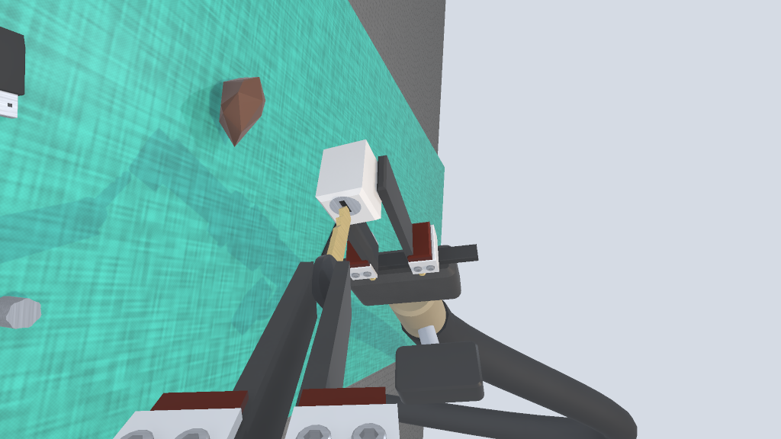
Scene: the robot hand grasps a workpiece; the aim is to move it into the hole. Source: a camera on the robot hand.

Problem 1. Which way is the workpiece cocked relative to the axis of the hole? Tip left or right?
right
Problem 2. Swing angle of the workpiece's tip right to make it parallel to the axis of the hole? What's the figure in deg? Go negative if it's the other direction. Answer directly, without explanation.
-4
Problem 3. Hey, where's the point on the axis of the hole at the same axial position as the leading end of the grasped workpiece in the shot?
(343,219)
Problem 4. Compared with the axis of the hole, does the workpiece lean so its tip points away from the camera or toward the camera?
away
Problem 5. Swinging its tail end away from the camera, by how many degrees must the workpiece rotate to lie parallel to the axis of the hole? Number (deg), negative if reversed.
7
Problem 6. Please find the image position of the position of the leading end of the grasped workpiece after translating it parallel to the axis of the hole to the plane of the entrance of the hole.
(346,195)
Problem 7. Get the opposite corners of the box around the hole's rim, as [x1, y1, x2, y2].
[338, 200, 351, 212]
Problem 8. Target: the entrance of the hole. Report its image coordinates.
(345,206)
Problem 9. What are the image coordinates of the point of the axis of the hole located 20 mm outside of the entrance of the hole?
(341,244)
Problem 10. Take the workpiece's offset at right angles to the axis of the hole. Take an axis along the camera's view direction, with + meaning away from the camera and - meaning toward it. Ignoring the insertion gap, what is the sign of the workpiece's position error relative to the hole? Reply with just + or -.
-
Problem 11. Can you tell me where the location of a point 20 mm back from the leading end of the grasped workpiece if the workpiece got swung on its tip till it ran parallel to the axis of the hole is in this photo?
(340,249)
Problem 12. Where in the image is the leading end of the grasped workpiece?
(345,208)
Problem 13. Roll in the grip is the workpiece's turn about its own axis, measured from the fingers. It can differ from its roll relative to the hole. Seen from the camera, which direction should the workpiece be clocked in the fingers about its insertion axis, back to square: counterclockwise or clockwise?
clockwise
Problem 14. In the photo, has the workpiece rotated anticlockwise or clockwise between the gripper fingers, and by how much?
It has rotated 22° anticlockwise between the fingers.
